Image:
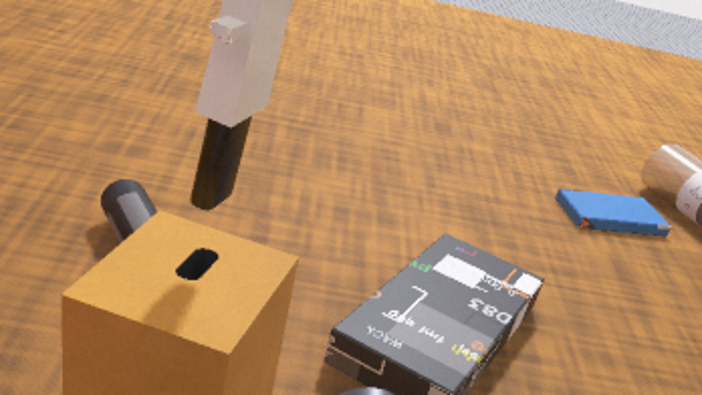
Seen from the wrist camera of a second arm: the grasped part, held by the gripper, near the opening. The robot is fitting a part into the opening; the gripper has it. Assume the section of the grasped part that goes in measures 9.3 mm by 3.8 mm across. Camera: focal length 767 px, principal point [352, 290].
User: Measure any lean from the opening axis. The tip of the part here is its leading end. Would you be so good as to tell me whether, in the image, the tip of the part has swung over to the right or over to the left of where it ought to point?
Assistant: It has swung 6° over to the left.
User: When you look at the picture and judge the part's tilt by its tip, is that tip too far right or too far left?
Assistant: The tip is too far left.
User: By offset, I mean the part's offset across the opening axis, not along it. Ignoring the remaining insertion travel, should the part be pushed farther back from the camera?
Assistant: No.
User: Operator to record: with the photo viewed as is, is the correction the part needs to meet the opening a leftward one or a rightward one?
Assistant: Leftward
